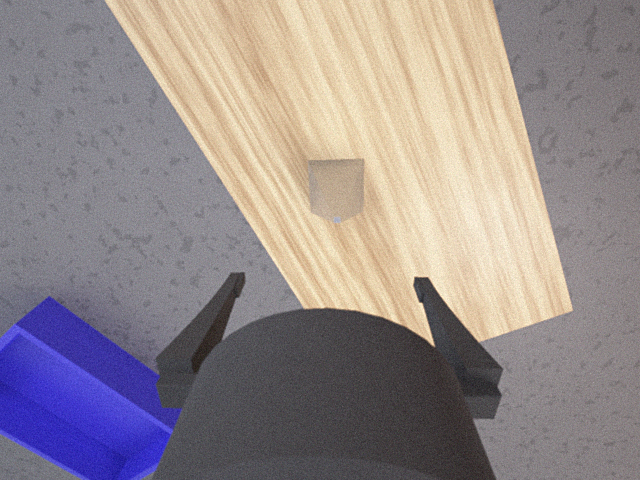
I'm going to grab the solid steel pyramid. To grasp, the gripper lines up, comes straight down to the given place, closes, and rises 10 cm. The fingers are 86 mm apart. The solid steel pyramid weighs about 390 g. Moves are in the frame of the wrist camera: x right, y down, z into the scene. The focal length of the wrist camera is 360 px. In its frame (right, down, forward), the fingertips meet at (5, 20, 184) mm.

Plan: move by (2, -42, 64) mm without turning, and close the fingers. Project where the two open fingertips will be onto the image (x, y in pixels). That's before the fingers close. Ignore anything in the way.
(267, 206) and (392, 209)

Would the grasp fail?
No.
